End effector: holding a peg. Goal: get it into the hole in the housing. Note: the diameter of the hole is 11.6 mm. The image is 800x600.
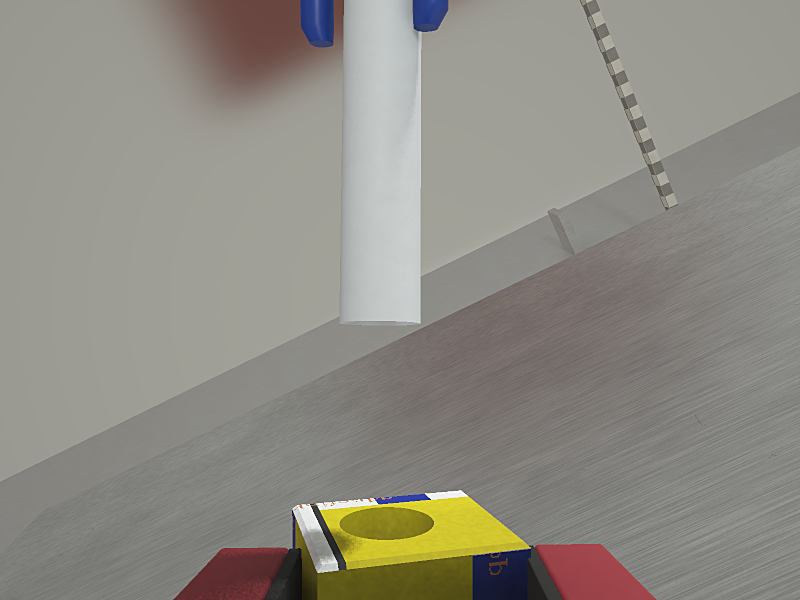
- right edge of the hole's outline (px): [434, 521]

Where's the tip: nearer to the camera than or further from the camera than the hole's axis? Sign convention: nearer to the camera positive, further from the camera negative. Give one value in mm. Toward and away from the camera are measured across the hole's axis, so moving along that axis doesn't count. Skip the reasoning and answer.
3.9
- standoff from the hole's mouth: 24.7 mm
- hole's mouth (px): [386, 522]
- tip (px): [379, 323]

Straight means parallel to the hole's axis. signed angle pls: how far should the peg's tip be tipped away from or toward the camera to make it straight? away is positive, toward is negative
+7°
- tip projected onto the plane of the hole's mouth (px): [380, 534]

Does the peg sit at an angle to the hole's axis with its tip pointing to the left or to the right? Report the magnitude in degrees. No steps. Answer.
1° left

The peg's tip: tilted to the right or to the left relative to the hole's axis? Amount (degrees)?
1° left
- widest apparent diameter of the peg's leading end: 81 px
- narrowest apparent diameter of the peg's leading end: 5 px
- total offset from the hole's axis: 4.0 mm
